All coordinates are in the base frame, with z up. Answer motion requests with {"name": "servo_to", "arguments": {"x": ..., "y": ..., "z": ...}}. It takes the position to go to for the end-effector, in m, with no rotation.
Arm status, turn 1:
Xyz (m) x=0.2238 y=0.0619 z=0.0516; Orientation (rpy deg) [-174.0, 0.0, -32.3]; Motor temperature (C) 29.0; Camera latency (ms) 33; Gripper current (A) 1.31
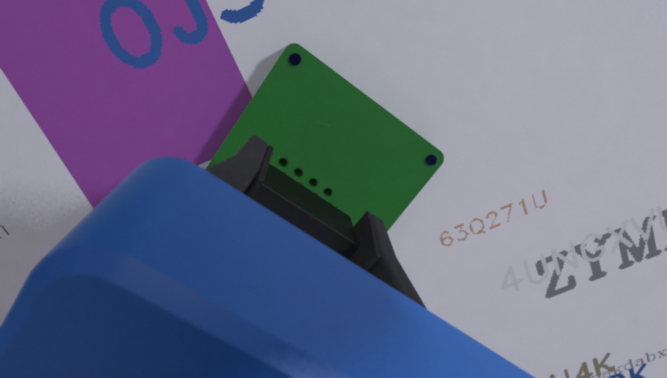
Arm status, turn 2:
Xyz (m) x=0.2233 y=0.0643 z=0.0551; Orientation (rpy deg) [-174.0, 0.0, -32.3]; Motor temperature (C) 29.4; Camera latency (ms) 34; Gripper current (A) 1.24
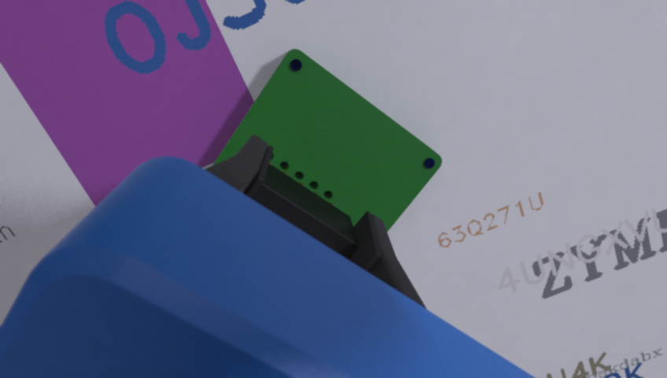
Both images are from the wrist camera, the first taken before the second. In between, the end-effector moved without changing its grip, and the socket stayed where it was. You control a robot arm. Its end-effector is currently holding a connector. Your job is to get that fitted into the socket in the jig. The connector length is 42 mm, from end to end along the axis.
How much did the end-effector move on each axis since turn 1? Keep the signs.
x=-0.0005 y=0.0024 z=0.0035

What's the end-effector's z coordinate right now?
0.0551
